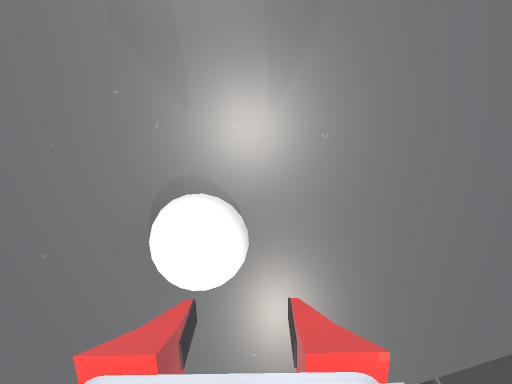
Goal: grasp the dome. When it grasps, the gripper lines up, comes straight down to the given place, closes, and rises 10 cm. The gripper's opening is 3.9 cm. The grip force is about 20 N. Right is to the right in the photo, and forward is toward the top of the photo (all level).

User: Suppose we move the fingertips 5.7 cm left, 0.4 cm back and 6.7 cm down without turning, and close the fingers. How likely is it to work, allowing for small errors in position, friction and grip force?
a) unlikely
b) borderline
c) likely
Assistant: a

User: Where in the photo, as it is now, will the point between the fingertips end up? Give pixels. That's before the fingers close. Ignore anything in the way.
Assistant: (155, 248)

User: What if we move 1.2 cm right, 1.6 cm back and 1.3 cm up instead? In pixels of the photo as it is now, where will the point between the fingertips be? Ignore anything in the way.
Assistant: (271, 363)

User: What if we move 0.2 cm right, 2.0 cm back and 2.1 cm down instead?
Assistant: (248, 319)
